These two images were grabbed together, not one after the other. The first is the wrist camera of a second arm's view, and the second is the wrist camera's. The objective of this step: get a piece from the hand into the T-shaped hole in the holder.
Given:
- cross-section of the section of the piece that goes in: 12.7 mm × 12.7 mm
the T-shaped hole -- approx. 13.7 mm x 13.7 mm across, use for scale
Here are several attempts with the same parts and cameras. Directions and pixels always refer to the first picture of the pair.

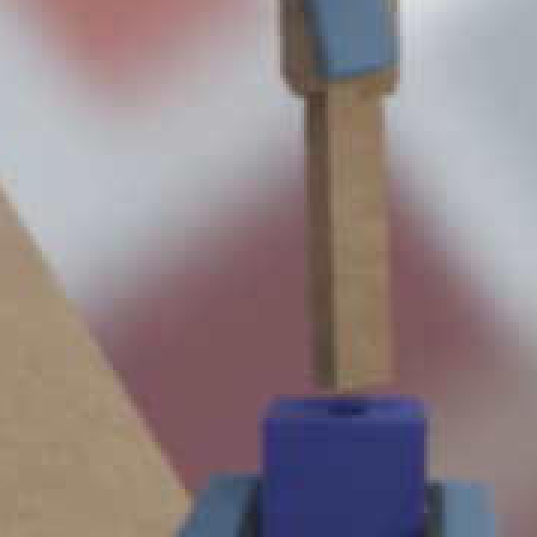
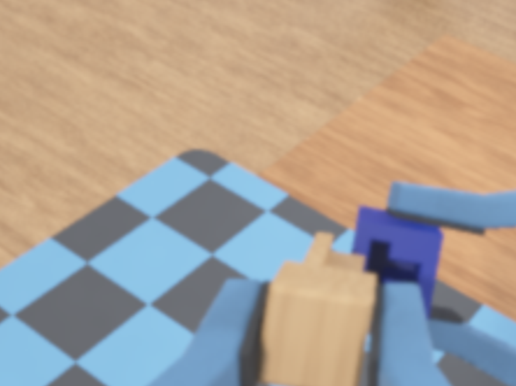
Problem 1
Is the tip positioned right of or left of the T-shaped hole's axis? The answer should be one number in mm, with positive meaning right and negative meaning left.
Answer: 1
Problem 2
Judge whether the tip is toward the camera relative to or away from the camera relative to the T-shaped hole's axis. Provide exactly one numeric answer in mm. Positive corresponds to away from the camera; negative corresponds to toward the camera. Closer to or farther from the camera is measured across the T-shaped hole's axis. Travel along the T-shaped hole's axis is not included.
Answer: 14
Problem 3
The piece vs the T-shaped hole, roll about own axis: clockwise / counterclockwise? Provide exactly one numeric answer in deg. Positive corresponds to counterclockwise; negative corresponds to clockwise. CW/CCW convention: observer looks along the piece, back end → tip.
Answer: 0
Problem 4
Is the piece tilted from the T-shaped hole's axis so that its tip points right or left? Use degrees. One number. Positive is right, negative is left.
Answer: 2
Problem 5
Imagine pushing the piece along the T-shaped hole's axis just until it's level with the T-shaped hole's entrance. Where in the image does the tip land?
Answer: [352, 394]
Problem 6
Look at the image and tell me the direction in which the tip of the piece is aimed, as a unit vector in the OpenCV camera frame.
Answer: [0.02, 1.00, 0.09]
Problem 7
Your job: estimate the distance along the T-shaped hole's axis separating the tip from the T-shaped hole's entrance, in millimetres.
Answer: 1 mm

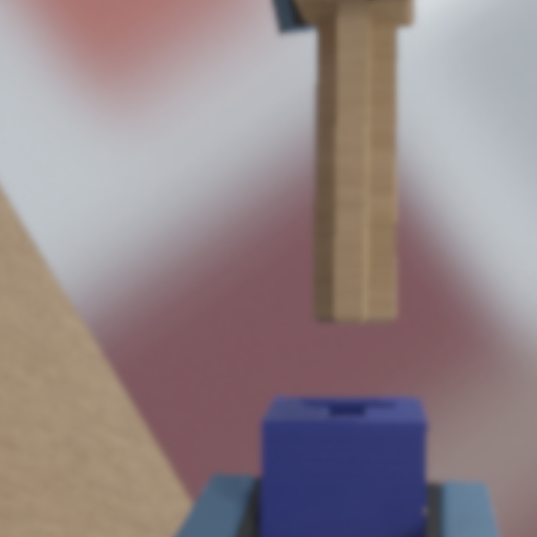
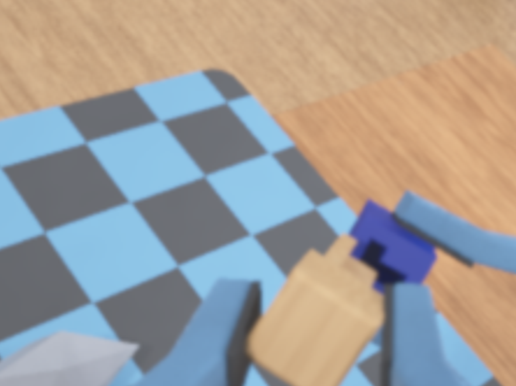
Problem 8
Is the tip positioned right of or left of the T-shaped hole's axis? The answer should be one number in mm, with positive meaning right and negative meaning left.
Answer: 1
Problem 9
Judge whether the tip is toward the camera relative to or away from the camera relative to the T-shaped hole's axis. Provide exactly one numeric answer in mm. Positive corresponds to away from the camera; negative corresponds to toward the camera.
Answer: 9
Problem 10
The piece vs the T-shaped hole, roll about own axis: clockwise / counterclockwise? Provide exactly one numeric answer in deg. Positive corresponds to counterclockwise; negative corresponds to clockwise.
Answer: -3
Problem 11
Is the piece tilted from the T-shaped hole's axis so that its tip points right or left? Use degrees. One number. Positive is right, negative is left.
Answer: 0
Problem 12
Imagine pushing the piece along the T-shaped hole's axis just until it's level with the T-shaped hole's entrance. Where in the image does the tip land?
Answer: [350, 399]
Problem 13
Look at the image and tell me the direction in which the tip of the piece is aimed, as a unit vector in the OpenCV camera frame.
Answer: [-0.02, 1.00, 0.03]
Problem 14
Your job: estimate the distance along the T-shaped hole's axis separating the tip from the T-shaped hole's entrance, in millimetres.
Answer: 12 mm
